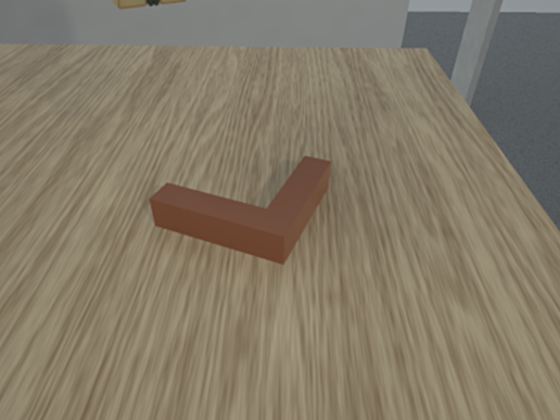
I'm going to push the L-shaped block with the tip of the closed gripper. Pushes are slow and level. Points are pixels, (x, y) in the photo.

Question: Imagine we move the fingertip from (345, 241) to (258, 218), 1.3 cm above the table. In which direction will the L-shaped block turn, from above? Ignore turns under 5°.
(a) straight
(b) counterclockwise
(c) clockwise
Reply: c
